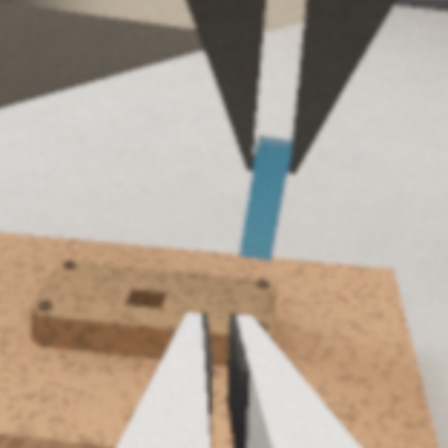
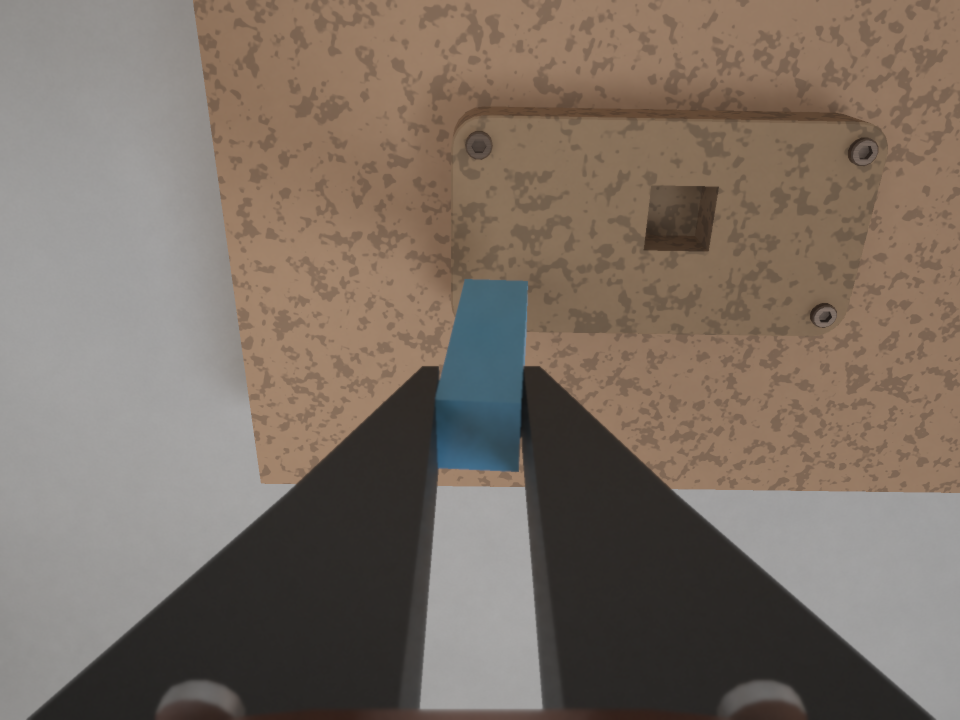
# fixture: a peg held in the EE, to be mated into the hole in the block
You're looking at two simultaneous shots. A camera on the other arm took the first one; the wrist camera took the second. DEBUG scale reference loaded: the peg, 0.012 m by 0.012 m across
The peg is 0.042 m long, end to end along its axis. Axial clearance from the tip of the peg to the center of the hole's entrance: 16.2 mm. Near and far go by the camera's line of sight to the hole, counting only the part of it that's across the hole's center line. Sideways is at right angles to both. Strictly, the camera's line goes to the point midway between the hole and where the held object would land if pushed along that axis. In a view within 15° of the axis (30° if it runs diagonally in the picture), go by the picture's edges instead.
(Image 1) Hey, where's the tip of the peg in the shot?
(255, 253)

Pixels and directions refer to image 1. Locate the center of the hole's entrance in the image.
(146, 298)

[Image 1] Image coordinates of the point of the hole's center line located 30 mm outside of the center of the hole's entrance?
(148, 222)

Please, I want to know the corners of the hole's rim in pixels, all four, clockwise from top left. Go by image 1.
(130, 288), (167, 292), (161, 309), (124, 305)

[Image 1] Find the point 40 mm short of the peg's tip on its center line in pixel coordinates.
(273, 147)

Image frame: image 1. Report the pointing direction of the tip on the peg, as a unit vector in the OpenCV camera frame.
[-0.13, 0.93, 0.34]

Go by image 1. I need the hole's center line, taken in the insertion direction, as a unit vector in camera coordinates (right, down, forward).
[-0.04, 0.92, 0.38]

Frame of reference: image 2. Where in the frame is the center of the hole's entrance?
(680, 219)

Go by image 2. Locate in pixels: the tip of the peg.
(496, 308)

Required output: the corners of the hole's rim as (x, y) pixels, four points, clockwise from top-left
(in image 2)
(651, 185), (719, 186), (708, 251), (643, 250)

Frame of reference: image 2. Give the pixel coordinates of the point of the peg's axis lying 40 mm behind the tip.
(479, 427)

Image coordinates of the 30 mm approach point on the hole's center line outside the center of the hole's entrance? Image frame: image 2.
(724, 268)

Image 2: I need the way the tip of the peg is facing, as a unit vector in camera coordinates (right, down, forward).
[0.08, -0.48, 0.87]

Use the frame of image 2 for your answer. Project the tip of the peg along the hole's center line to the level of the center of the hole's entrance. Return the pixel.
(494, 279)

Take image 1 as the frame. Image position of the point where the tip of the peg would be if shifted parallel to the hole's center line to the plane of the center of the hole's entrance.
(251, 292)

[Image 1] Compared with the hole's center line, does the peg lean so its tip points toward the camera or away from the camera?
toward

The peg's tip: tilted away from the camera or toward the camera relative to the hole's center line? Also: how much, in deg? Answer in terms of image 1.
toward, 3°

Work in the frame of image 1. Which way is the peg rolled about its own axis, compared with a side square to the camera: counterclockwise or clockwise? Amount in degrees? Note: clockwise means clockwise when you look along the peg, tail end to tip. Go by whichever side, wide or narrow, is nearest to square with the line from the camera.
Hard to tell from this view: somewhere between 29° clockwise and 12° counterclockwise. I'd look again from closer, or from another side.

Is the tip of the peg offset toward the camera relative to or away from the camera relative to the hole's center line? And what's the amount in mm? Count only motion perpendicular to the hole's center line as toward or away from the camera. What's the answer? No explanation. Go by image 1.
away, 10.7 mm

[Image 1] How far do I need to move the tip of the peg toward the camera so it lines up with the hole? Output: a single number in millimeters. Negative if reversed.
+10.7
